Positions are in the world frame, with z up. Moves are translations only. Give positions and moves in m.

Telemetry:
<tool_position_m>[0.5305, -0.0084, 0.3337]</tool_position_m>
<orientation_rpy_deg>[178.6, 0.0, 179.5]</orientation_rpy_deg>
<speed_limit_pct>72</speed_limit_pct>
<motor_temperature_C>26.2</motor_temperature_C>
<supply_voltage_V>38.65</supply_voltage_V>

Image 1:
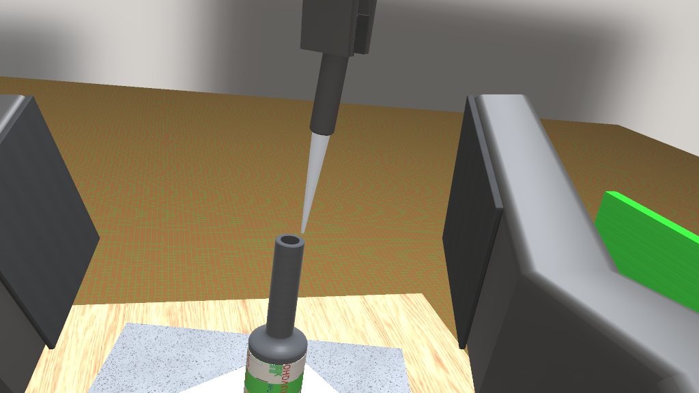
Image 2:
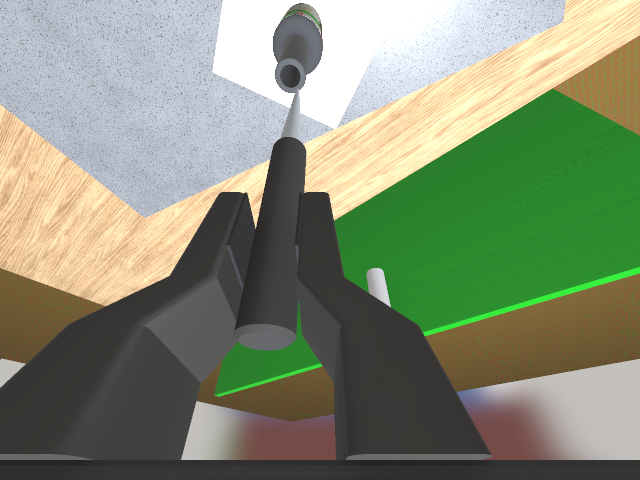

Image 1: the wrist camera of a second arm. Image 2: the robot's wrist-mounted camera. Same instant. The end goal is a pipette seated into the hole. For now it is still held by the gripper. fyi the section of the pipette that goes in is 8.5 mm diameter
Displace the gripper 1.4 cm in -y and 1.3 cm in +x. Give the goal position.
[0.5435, -0.0224, 0.3337]
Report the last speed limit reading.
72%
